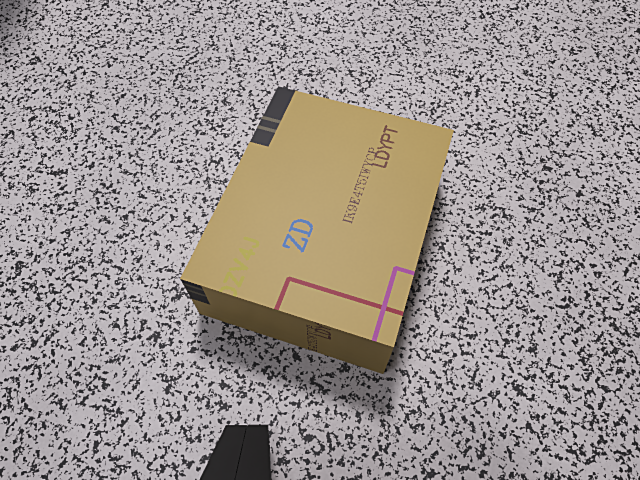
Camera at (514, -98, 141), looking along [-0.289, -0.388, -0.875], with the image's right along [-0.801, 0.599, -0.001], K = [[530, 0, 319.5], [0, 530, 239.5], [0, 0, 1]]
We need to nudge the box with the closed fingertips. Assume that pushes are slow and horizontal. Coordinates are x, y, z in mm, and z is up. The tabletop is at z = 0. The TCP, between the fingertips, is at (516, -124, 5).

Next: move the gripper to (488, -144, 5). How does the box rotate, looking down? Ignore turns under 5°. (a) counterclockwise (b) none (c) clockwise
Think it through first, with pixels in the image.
The push goes from (248, 438) to (296, 309).
In the image, it goes mostly up.
The center of mass is at (327, 221). Projected to the push's height, it's at (327, 232).
The push's line passes through the center of mass.
Pushing up, through the center of mass, slides it with almost no turn.
Answer: b
